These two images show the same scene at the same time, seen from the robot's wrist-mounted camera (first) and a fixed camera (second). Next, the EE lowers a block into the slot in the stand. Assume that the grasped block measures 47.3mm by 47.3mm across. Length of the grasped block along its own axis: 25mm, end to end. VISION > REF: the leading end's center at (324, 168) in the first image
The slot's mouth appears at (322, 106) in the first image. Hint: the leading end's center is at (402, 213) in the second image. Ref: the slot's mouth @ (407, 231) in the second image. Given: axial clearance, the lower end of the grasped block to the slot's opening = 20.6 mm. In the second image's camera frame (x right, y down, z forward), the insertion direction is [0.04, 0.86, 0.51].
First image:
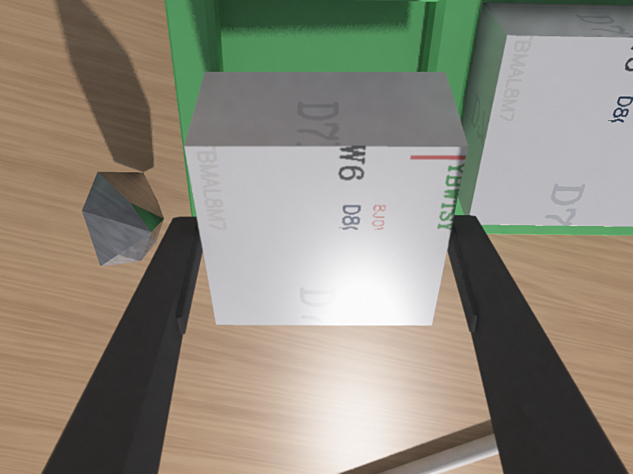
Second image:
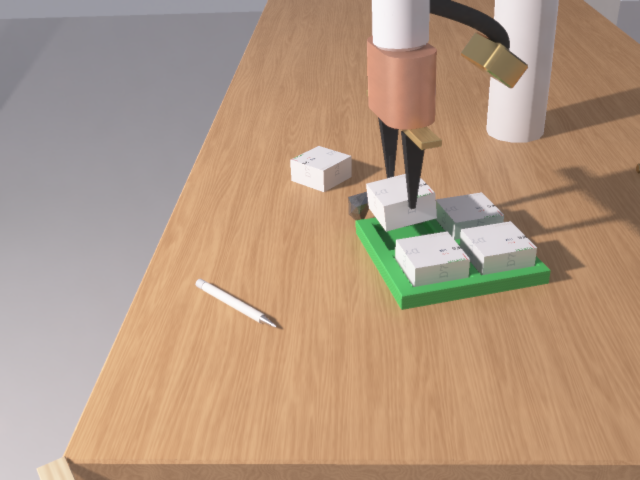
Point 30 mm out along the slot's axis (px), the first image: (325, 169)
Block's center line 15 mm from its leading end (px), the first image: (324, 212)
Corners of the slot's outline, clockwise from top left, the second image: (373, 223), (422, 215), (442, 240), (390, 249)
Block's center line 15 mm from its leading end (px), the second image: (400, 198)
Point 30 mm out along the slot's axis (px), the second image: (407, 202)
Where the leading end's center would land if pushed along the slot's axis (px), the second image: (401, 232)
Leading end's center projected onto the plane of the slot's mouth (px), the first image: (322, 126)

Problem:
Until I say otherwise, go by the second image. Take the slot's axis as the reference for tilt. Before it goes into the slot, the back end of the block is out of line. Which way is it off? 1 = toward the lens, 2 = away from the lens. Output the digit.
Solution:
1

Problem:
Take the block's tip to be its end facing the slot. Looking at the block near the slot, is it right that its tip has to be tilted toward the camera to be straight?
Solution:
Yes

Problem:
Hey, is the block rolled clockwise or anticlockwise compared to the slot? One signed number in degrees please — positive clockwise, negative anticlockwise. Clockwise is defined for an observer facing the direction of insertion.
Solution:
-1

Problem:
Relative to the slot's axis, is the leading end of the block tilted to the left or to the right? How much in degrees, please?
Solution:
6° right

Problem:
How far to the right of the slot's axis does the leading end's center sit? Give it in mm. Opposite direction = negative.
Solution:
-5.0

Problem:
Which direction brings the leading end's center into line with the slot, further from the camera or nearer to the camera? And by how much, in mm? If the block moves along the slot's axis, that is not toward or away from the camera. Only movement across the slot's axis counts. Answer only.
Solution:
2.0 mm further

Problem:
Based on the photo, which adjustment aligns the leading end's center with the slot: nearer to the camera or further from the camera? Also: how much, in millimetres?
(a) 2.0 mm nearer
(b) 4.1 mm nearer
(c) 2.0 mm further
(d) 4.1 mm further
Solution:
c
